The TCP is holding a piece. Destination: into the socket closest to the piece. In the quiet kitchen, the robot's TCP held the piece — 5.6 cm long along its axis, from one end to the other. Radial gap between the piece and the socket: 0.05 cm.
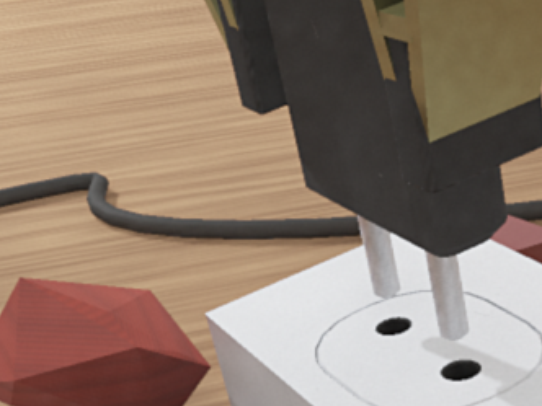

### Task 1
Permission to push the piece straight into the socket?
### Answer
Yes. It's lined up and straight, so guide it straight in.
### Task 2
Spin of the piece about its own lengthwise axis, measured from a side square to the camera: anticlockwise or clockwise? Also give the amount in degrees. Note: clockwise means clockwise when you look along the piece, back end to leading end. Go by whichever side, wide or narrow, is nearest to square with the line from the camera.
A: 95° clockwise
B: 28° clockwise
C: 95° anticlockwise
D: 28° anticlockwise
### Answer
D
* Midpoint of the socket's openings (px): (425, 347)
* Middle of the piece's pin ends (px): (419, 312)
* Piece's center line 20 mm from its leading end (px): (398, 195)
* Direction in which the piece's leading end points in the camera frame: [0.26, 0.85, 0.46]
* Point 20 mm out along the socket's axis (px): (404, 233)
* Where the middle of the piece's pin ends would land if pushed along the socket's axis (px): (426, 347)
